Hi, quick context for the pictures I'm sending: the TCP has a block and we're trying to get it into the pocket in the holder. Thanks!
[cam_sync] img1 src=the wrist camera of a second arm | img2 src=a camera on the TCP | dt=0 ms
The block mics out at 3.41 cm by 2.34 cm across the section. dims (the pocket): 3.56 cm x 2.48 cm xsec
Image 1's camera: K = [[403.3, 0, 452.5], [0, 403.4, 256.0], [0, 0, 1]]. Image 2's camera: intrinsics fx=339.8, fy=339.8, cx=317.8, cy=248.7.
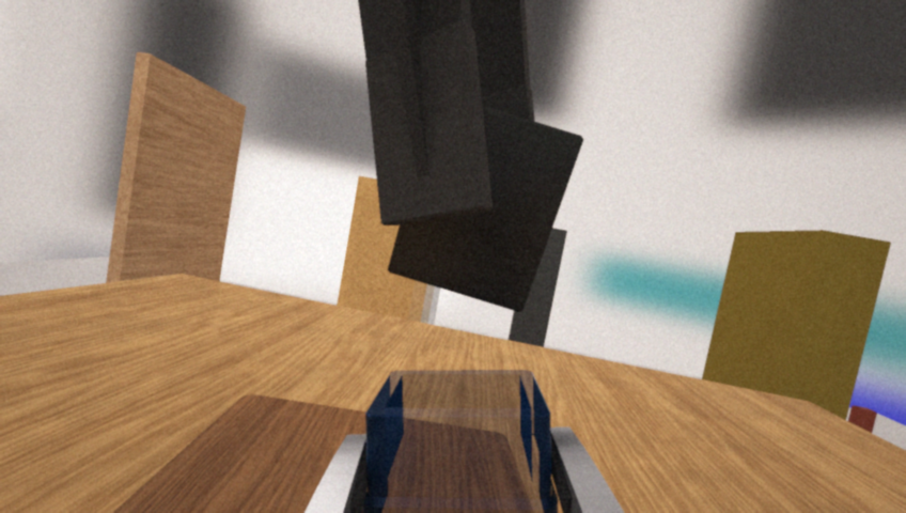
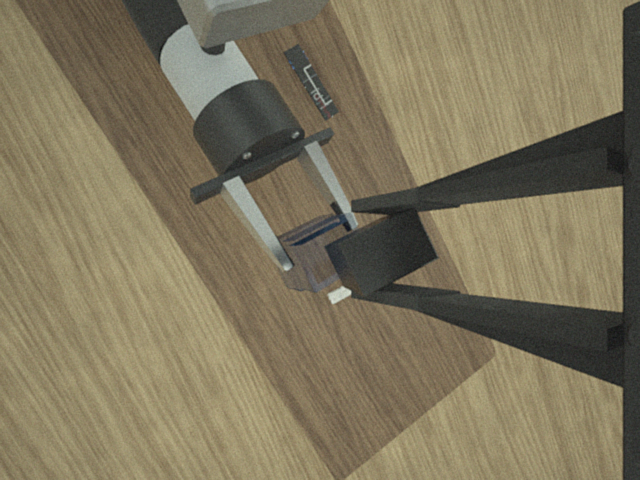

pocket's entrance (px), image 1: (459, 389)
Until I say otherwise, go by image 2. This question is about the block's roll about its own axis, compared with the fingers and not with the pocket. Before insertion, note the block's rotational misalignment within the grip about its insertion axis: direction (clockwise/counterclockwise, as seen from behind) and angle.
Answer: Counterclockwise, 26.3°
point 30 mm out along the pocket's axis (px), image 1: (457, 279)
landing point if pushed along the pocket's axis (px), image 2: (333, 251)
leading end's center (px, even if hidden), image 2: (362, 251)
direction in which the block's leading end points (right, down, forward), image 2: [-0.12, 0.02, 0.99]
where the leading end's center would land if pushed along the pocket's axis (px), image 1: (459, 389)
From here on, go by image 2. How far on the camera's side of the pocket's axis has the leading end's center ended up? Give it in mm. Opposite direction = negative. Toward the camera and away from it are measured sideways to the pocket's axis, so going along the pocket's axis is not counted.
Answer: -0.1
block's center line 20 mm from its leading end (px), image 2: (373, 251)
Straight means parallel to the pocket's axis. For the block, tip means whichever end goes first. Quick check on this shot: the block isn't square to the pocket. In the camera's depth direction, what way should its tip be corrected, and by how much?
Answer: Toward the camera, 20.7°
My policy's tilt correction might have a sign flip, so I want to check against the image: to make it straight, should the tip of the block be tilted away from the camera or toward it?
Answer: The tip should be tilted toward the camera.
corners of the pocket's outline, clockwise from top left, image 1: (402, 374), (519, 373), (531, 408), (384, 407)
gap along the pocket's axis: 29.7 mm
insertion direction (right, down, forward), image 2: [-0.46, 0.00, 0.89]
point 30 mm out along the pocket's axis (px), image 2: (363, 251)
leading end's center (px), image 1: (456, 280)
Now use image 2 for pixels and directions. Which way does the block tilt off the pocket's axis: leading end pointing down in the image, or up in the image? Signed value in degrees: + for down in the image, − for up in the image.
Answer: 0.6
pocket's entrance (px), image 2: (333, 251)
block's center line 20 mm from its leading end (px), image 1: (479, 209)
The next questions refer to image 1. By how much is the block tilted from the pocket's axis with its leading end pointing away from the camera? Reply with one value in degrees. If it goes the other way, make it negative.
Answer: 10.9
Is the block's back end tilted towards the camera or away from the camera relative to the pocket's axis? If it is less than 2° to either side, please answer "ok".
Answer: towards
